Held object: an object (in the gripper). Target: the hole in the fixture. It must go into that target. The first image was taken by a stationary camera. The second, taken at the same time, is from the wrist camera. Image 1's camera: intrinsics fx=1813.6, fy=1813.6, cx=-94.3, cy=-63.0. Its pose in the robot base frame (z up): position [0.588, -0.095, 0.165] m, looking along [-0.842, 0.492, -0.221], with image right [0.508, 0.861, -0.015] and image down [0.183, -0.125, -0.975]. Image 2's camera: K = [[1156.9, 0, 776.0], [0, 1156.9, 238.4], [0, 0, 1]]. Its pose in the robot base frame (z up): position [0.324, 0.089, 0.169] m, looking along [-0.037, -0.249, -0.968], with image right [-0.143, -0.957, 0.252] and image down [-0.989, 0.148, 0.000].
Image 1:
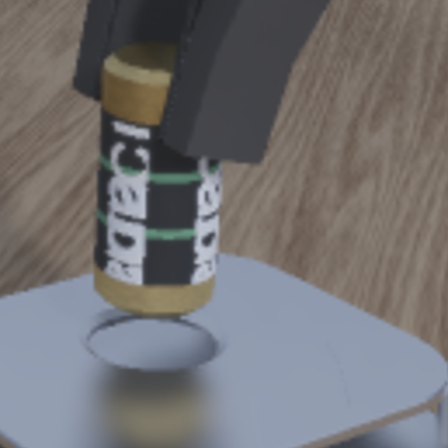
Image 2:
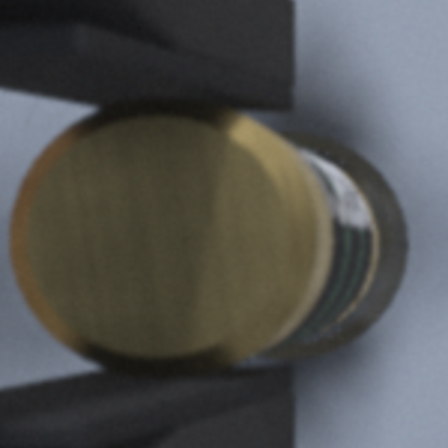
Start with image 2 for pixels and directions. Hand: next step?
It's lined up and straight, so guide it straight in.
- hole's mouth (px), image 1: (152, 336)
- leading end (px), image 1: (152, 297)
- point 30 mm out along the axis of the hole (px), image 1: (154, 192)
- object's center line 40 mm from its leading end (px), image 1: (163, 102)
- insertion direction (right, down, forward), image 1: [0.02, 0.98, 0.22]
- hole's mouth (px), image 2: (289, 245)
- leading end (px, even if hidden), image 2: (279, 245)
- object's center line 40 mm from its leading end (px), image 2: (190, 238)
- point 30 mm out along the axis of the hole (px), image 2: (244, 247)
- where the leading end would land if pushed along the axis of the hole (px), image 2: (289, 245)
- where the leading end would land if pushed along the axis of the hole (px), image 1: (152, 336)

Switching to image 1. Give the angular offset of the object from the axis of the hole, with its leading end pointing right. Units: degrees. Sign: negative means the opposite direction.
-2.0

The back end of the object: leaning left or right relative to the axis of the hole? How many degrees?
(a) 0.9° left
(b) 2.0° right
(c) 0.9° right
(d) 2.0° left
b
